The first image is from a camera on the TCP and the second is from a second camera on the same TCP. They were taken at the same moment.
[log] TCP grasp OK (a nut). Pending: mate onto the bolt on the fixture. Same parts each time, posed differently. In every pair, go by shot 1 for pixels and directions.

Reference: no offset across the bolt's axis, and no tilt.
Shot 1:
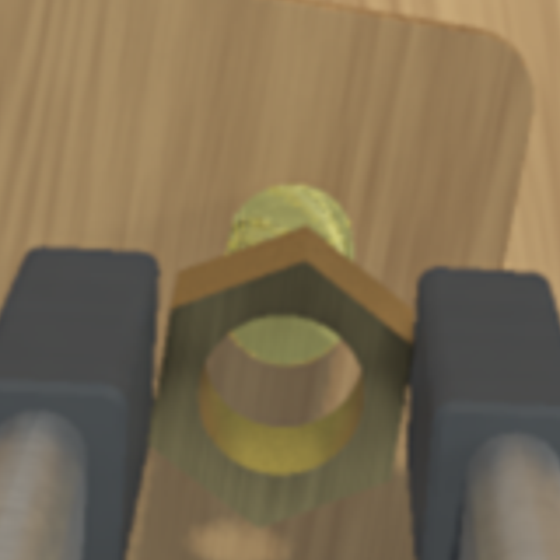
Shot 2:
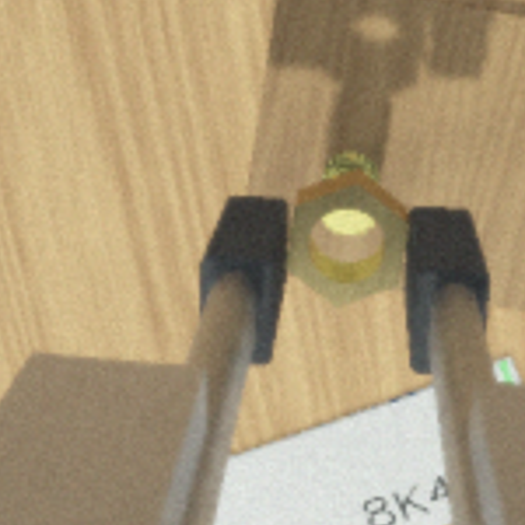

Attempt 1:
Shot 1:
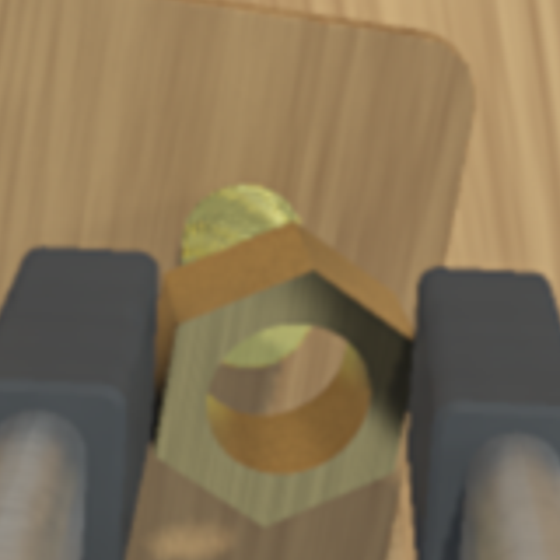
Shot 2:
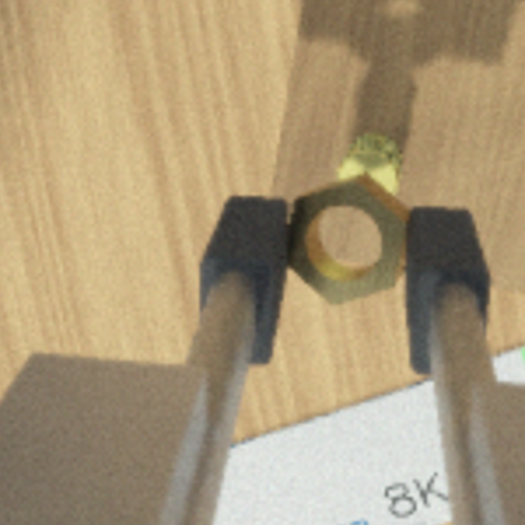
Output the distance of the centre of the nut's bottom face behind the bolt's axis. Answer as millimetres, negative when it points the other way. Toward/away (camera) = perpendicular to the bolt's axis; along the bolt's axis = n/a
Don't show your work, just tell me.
-4.0
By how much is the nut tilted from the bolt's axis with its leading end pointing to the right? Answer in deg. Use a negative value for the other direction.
-5
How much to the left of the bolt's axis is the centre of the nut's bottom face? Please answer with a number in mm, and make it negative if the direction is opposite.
-0.9
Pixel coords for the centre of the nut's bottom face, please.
[268, 343]
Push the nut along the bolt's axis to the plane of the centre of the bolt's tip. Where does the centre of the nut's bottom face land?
[256, 258]

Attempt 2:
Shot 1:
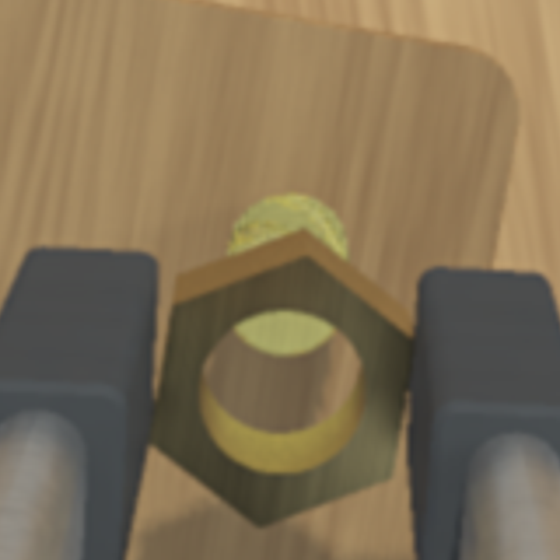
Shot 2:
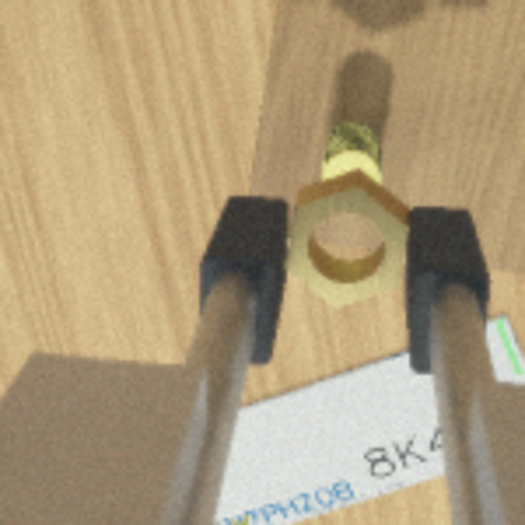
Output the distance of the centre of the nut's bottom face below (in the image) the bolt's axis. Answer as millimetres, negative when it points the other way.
-0.3
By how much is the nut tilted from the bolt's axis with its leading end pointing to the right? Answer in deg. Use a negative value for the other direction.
-2
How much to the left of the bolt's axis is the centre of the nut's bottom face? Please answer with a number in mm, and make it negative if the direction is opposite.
0.0
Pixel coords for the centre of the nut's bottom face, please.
[281, 357]
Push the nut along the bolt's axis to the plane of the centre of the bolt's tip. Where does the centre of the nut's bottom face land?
[286, 290]

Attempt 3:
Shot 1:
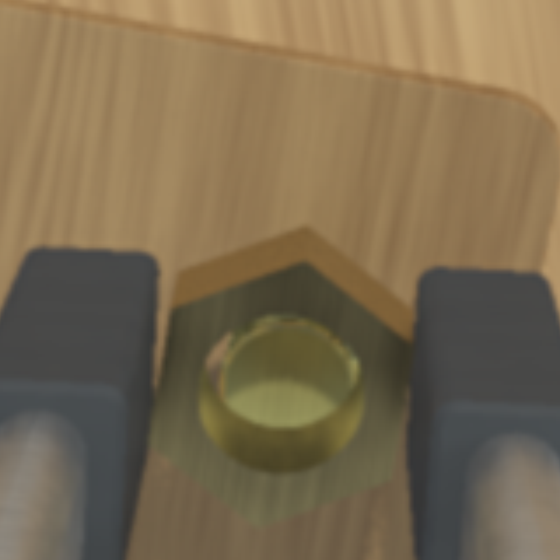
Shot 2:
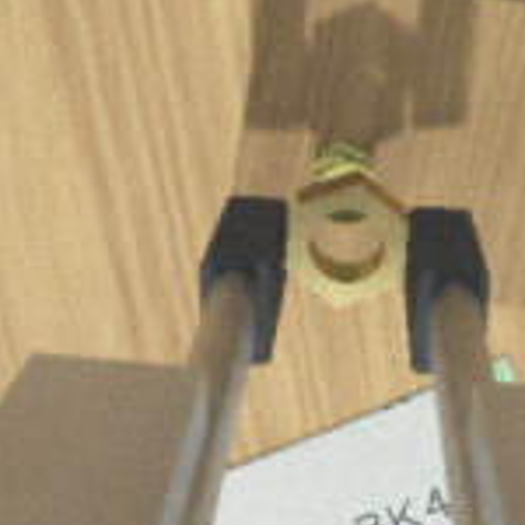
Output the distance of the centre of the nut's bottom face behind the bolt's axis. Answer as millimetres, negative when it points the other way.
-4.1
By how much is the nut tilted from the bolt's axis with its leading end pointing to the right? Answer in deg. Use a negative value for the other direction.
-4
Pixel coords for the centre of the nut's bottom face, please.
[284, 352]
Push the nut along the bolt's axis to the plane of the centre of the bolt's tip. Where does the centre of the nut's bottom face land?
[289, 332]
